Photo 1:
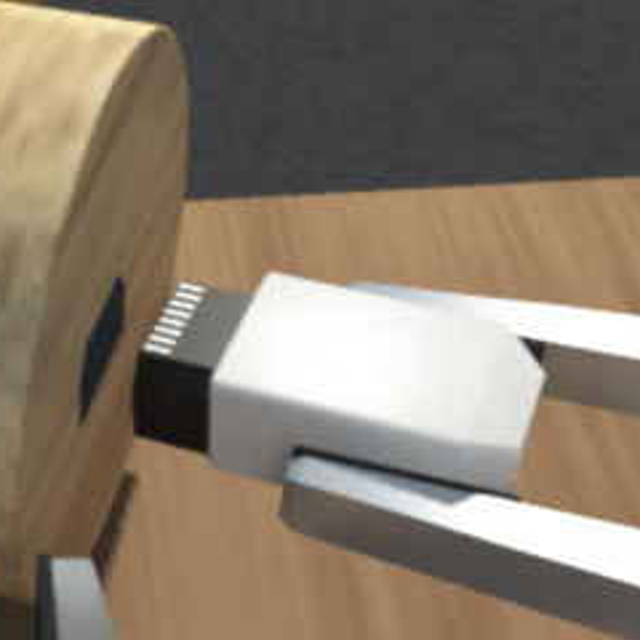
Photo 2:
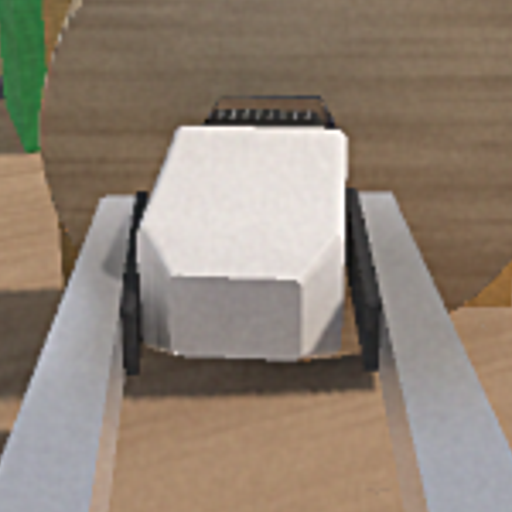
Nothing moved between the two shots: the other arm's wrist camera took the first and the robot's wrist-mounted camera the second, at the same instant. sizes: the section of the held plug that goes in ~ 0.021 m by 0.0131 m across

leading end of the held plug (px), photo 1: (160, 350)
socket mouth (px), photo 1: (102, 343)
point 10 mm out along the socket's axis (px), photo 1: (172, 358)
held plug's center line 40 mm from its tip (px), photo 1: (457, 422)
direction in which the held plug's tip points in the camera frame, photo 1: [-0.90, -0.26, 0.36]
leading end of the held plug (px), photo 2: (265, 150)
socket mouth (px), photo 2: (269, 137)
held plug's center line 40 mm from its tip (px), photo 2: (241, 281)
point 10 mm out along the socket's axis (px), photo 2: (272, 166)
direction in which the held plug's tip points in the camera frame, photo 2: [0.09, -0.37, 0.92]
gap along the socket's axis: 8 mm
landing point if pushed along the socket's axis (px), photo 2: (264, 126)
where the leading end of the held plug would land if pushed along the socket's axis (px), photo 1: (100, 337)
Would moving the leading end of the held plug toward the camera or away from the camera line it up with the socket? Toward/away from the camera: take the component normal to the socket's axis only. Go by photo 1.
away
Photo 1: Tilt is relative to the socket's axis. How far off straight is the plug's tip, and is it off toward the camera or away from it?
6.6°, away from the camera
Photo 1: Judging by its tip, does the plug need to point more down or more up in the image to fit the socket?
down
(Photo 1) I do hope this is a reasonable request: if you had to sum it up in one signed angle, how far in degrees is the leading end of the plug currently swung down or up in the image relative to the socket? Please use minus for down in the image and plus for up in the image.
+1.7°
